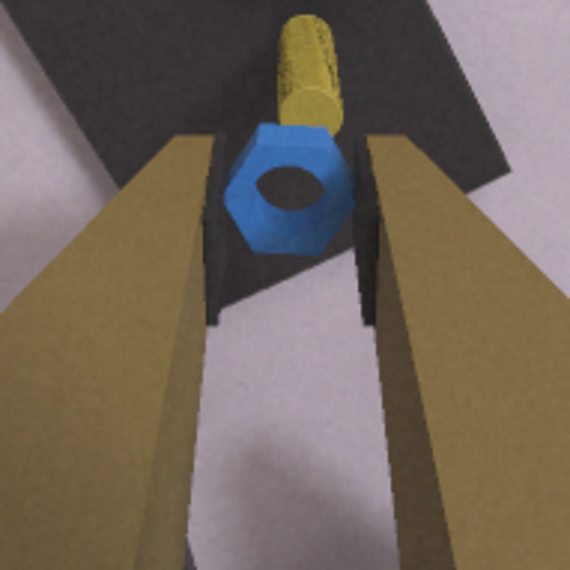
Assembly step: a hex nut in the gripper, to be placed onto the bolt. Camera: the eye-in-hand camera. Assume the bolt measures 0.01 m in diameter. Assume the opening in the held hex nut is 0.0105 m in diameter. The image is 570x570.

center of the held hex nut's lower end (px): (291, 177)
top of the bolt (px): (310, 117)
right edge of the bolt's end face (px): (342, 116)
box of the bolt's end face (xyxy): [278, 87, 341, 146]
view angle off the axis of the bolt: 21.6°
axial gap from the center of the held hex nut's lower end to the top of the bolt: 10.7 mm
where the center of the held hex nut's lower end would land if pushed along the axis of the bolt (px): (291, 148)
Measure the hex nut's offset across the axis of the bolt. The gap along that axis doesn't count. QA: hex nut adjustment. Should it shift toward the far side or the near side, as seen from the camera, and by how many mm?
Near side, 4.9 mm
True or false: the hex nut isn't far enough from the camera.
False
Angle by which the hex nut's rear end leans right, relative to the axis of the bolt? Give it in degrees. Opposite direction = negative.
-2.6
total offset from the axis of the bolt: 5.7 mm
